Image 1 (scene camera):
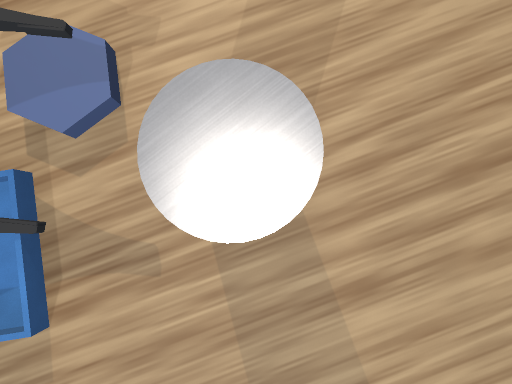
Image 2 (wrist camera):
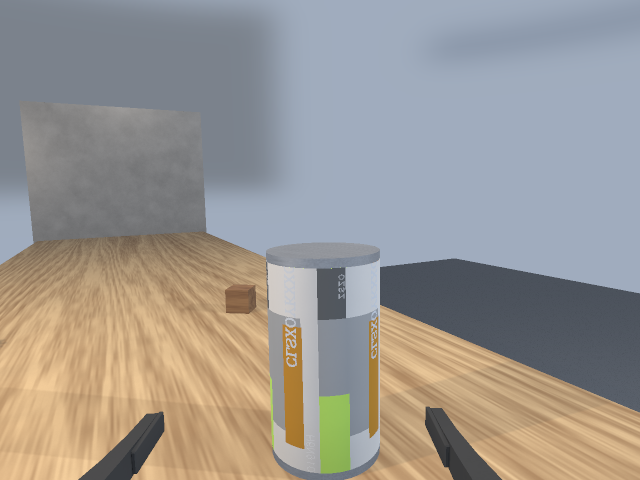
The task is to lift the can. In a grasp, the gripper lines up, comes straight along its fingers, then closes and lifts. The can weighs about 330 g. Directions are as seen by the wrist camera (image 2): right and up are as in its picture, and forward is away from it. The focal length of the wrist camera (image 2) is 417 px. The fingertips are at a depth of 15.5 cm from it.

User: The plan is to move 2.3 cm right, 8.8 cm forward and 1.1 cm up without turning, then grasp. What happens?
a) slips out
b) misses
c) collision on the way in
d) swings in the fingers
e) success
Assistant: e
